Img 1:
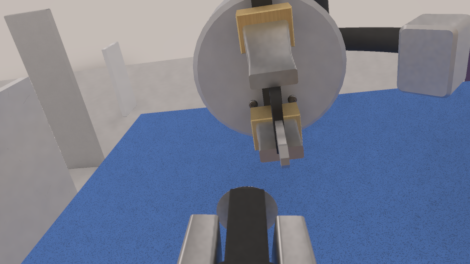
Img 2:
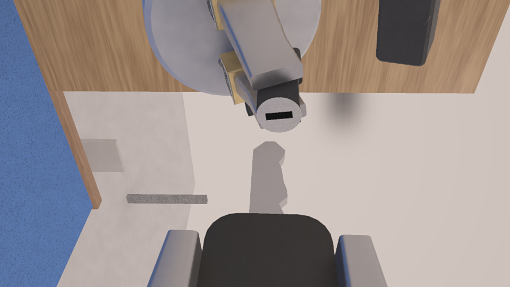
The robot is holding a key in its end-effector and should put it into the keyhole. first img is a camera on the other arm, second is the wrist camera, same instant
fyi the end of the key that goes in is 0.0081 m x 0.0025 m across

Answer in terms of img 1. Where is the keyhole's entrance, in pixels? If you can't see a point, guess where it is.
(247, 212)
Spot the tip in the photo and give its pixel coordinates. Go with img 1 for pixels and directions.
(285, 161)
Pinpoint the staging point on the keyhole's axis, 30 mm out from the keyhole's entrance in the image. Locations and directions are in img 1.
(247, 149)
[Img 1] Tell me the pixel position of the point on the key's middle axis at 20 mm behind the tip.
(279, 131)
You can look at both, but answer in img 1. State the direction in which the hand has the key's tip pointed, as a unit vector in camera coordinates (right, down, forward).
[-0.03, 0.43, -0.90]
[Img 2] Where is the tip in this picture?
(270, 145)
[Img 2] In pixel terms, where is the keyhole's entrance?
(279, 115)
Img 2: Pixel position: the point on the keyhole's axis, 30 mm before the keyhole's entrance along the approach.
(279, 190)
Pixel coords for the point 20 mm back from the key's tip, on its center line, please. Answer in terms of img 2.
(268, 210)
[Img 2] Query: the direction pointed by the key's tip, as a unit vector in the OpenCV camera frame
[0.04, -0.68, 0.73]
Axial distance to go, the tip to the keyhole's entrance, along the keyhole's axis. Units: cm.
2.47 cm
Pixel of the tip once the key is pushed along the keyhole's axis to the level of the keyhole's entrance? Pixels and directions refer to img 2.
(271, 87)
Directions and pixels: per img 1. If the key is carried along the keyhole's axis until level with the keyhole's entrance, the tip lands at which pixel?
(295, 216)
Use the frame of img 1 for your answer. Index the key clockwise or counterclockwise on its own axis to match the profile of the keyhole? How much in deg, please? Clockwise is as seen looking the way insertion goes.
8° counterclockwise
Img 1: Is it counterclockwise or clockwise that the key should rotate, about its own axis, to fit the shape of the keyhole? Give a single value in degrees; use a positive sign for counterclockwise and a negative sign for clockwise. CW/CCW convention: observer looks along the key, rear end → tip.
8
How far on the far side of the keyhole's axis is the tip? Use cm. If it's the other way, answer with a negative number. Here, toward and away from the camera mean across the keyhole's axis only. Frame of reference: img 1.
0.22
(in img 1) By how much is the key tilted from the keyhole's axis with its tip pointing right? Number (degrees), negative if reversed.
0
